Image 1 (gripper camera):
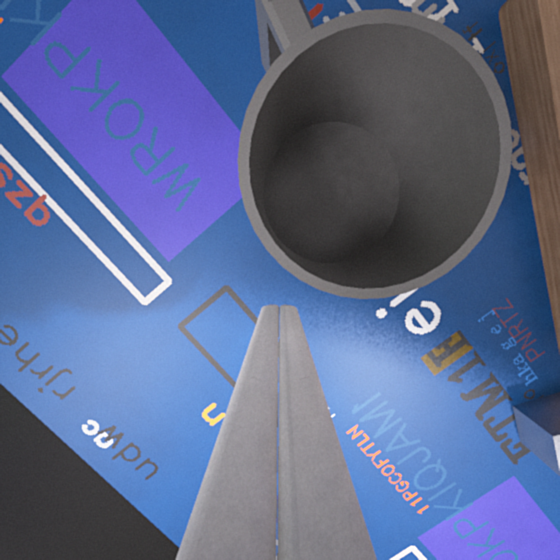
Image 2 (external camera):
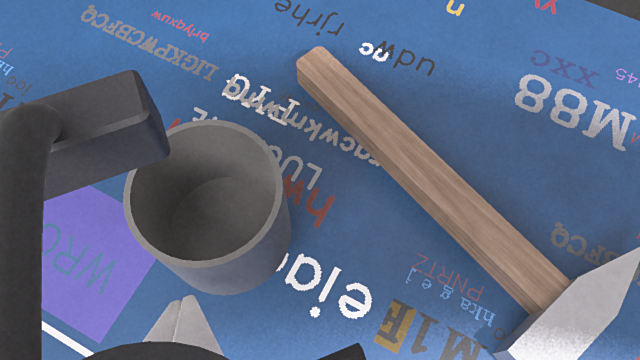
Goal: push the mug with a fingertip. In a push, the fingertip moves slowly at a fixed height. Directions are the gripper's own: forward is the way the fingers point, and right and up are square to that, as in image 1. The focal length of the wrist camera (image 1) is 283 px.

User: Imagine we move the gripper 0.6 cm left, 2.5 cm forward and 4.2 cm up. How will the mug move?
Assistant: It slides, and turns clockwise by about 25° (seen from above).

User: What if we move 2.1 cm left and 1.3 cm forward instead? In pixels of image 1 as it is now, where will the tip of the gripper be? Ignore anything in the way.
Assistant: (230, 291)

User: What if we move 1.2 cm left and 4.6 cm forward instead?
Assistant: (255, 248)

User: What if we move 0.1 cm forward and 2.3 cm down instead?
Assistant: (278, 346)

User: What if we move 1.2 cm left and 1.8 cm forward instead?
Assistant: (253, 282)

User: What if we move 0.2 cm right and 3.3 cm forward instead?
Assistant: (283, 263)

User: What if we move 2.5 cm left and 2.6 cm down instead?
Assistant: (225, 351)

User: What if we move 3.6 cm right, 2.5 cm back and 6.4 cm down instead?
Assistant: (352, 442)

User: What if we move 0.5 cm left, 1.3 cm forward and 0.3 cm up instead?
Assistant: (267, 286)
